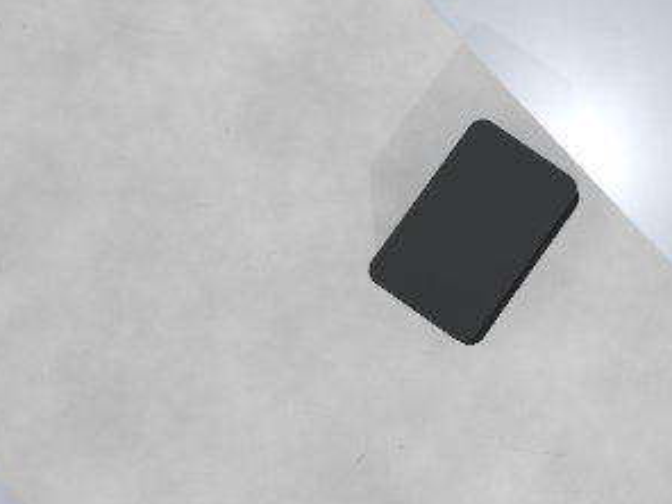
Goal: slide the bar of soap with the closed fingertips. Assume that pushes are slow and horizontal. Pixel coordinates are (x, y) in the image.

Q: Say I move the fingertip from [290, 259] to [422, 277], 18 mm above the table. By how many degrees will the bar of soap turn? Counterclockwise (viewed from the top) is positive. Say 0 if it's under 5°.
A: 22
